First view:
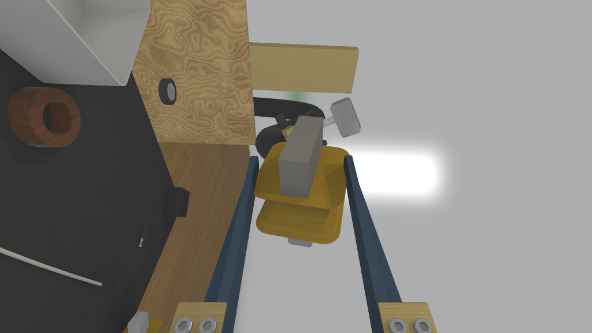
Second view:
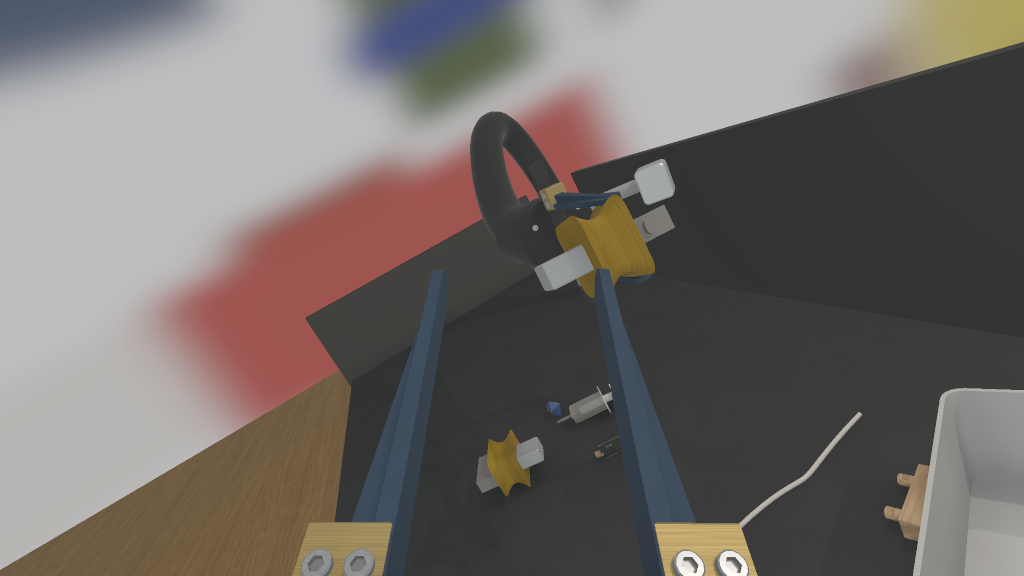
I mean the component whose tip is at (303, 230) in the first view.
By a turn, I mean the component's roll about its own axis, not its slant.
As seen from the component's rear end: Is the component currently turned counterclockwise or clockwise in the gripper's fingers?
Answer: clockwise
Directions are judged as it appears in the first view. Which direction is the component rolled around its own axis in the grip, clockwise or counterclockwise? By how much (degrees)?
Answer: clockwise, 13°
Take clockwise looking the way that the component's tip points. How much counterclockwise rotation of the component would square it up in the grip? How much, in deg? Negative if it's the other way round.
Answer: 13
